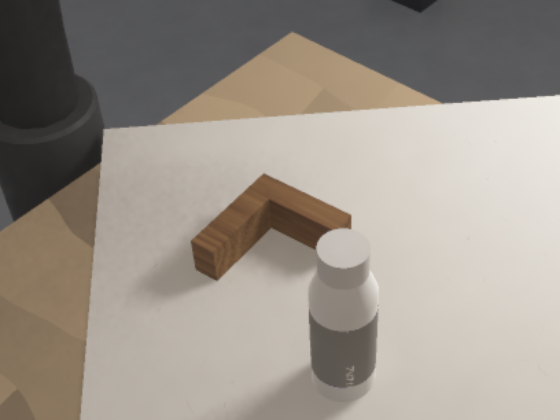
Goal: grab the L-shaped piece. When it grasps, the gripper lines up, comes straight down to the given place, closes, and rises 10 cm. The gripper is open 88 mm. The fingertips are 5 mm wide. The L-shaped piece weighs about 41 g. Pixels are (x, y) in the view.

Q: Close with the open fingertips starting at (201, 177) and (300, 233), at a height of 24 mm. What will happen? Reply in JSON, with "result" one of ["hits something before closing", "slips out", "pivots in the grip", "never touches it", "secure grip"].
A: {"result": "secure grip"}
